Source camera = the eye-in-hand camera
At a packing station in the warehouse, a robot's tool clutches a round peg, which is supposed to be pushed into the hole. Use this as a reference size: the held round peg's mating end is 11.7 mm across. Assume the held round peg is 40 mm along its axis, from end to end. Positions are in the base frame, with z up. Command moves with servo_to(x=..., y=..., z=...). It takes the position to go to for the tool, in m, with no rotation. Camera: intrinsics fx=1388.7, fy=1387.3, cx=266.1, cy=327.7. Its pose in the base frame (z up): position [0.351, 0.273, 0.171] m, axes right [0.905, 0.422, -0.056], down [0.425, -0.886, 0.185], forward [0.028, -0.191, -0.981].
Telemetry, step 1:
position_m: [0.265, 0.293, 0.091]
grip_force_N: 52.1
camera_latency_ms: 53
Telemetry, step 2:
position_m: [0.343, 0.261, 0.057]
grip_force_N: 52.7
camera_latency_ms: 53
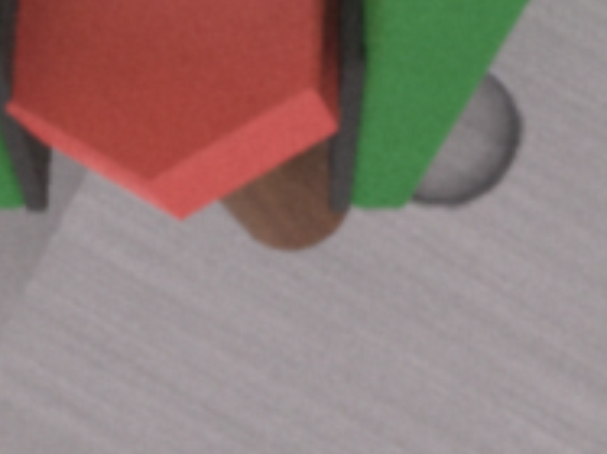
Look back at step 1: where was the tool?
[0.265, 0.293, 0.091]

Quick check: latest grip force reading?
52.7 N

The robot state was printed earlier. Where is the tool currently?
[0.343, 0.261, 0.057]
